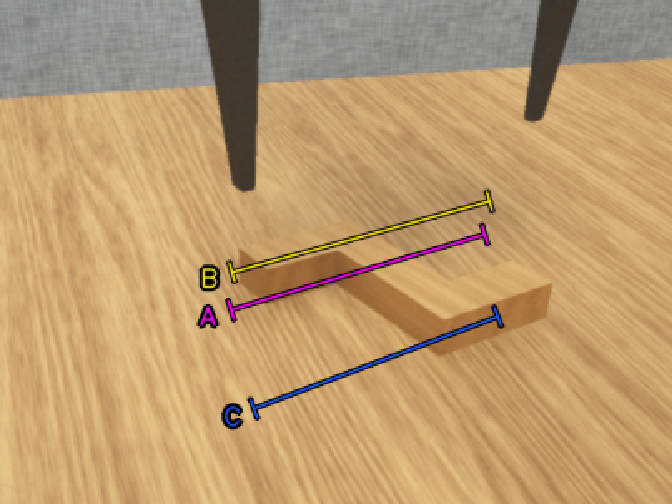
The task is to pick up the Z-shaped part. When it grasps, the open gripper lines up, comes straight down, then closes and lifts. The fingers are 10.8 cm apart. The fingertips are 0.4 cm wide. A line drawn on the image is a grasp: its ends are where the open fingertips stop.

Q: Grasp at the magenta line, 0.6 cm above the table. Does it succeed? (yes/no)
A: yes
